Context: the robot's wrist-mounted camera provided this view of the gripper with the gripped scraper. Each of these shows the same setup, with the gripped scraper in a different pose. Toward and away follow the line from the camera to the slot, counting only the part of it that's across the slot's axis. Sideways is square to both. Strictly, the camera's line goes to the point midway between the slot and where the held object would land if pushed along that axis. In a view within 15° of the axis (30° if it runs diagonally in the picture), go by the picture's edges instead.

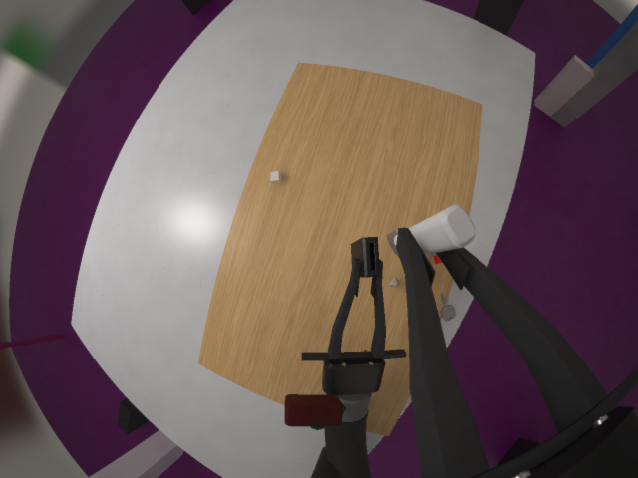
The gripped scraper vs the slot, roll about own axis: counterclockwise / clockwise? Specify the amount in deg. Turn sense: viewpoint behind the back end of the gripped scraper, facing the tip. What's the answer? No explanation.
29° counterclockwise
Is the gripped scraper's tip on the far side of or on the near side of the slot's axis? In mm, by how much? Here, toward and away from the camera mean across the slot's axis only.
2.9 mm to the far side
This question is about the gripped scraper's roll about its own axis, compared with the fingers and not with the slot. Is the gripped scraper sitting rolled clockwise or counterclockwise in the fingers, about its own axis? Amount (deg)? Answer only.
29° counterclockwise
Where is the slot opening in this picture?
[372, 256]

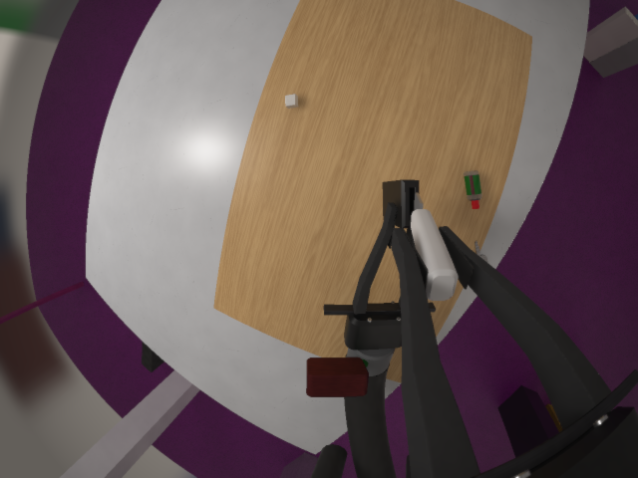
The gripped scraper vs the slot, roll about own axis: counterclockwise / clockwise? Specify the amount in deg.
1° counterclockwise
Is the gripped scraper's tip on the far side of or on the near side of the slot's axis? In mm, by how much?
0.0 mm
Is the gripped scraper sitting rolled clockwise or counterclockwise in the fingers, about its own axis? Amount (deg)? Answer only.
3° counterclockwise
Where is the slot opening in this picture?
[412, 203]

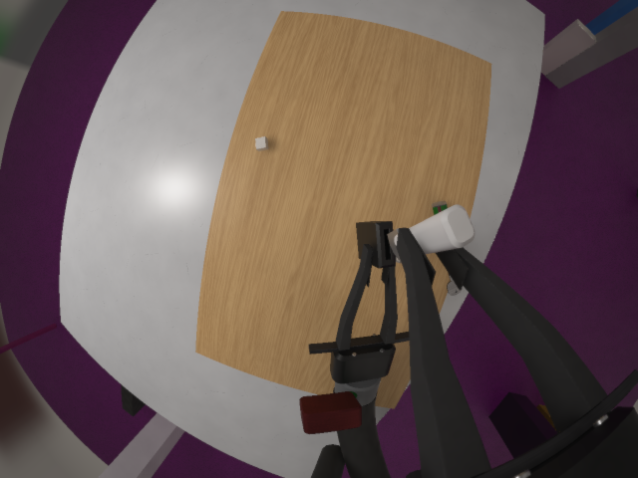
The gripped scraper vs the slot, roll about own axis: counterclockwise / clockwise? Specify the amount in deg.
18° counterclockwise
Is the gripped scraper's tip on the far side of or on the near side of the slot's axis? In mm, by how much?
2.3 mm to the near side
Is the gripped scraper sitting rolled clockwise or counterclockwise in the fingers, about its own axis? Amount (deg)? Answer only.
22° counterclockwise
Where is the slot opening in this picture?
[387, 244]

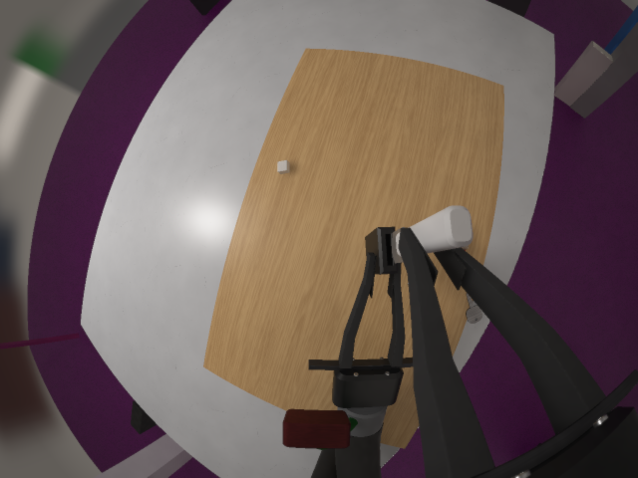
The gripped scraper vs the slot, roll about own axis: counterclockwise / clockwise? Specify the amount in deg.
0°
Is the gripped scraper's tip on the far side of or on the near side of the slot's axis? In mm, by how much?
0.0 mm
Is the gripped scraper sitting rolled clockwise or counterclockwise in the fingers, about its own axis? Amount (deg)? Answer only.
0°
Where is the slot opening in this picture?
[389, 249]

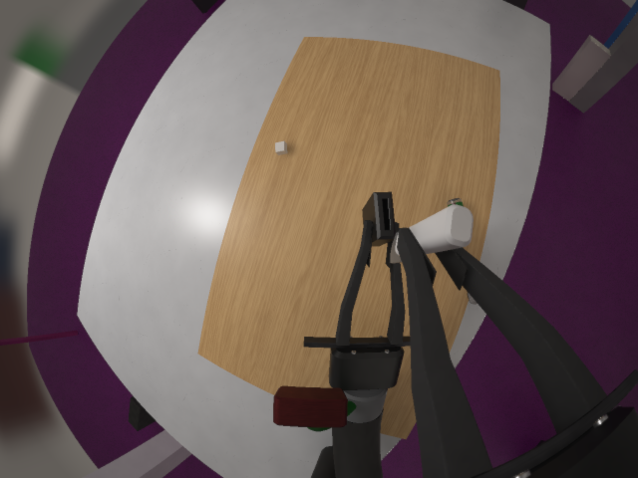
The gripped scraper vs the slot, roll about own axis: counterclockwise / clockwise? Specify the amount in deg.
15° clockwise
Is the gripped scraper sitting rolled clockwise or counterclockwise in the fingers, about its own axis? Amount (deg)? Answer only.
15° clockwise
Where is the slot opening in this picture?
[386, 214]

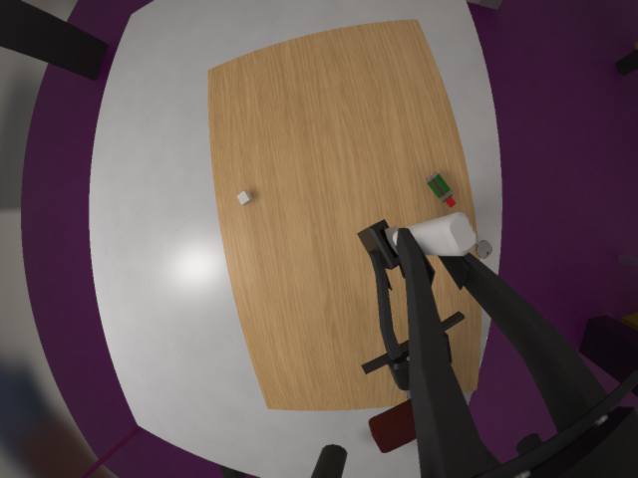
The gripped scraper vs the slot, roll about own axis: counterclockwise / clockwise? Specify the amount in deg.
0°
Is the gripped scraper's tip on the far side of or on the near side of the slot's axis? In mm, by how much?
1.0 mm to the near side
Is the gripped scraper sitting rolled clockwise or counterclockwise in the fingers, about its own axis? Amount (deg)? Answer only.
27° counterclockwise
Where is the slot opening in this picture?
[389, 243]

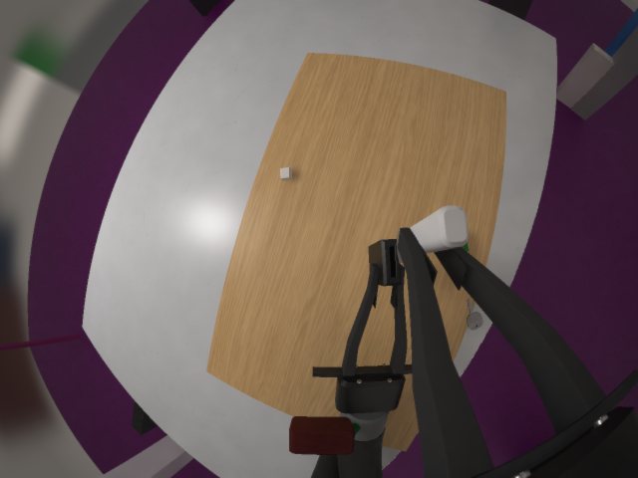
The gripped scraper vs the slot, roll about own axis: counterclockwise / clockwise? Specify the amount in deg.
0°
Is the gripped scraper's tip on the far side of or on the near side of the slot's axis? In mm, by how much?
2.4 mm to the far side
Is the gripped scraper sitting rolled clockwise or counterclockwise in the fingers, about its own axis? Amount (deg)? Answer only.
0°
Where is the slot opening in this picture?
[393, 261]

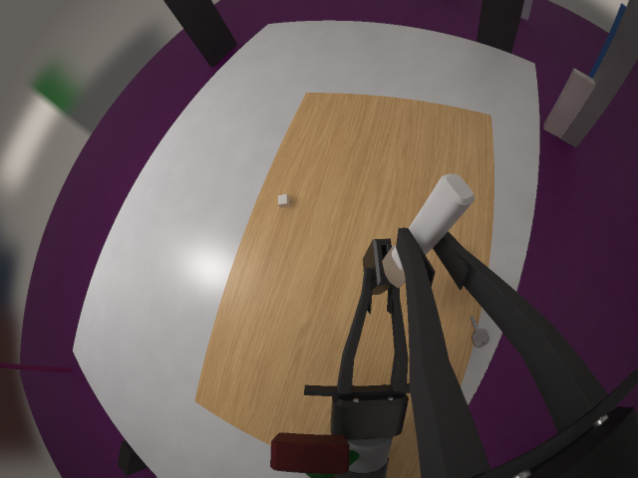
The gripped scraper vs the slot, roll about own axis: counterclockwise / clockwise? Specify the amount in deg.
22° counterclockwise
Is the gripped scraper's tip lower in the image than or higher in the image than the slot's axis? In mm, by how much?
17.5 mm lower
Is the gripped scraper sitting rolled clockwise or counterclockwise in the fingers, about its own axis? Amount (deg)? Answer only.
23° counterclockwise
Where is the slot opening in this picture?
[385, 260]
